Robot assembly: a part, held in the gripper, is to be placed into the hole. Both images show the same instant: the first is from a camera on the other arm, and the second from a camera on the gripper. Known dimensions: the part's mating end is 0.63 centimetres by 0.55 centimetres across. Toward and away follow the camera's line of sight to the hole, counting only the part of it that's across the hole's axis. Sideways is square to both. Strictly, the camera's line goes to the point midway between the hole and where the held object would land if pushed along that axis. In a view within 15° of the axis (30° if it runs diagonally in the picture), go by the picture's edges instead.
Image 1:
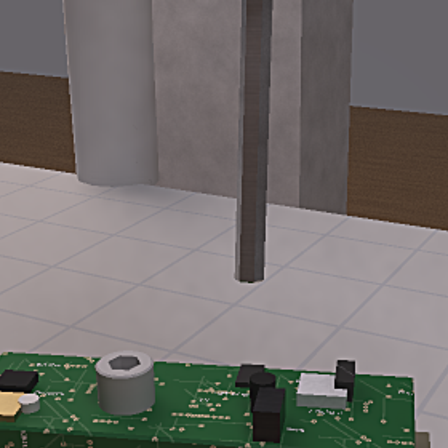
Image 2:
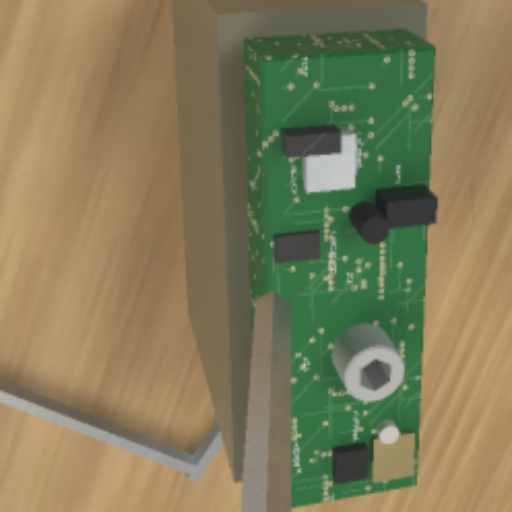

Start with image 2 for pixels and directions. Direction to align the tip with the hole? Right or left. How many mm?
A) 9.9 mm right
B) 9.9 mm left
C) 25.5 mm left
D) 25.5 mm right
A

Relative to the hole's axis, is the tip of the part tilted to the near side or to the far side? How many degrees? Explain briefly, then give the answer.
Tip at (272,308)
30 mm back along its center line: (268,424)
If it were straight, that would be at (323,420)
The difference has a component of 18.7 px to the near side
At about 6.46 px/mm, that's 18.7 / 6.46 = 2.9 mm
Its rear end leans asin(2.9 / 30) = 6° that way, so its tip points to the far side
Answer: Far side, 6 deg

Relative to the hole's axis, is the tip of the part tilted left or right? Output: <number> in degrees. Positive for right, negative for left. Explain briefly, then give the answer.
Tip at (272,308)
30 mm back along its center line: (268,424)
If it were straight, that would be at (323,420)
The difference has a component of 50.1 px left
At about 7.98 px/mm, that's 50.1 / 7.98 = 6.3 mm
Its rear end leans asin(6.3 / 30) = 12° that way, so its tip points right
Answer: +12

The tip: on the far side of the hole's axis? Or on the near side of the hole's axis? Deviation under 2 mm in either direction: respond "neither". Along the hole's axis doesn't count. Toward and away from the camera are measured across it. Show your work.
Image 2: tip at (272,308), hole at (375,375)
Image 1: tip at (249,280), hole at (124,362)
Let g be the gap along the axis, d the offset away from image 2's camera, and s the offset to the right in image 2
s ≈ -9.9 mm
In image 2 it looks -16.8 mm out along the axis: 0.61 g + 0.79 d + 0.04 s = -16.8
In image 1 it looks 15.0 mm out along the axis: 0.89 g - 0.05 d - 0.46 s = 15.0
Solving: g = 10.1 mm, d = -28.6 mm
Answer: Near side

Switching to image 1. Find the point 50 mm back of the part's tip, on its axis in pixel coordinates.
(256,38)

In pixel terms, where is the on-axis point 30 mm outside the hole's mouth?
(114,219)

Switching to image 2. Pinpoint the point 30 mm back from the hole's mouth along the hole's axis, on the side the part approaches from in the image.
(438,483)

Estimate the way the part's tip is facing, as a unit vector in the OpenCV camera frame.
[-0.02, -0.33, 0.95]

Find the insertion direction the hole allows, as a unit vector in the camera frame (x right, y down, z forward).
[-0.25, -0.32, 0.91]

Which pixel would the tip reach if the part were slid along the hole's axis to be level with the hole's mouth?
(259,279)

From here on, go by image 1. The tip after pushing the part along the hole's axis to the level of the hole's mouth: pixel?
(249,324)
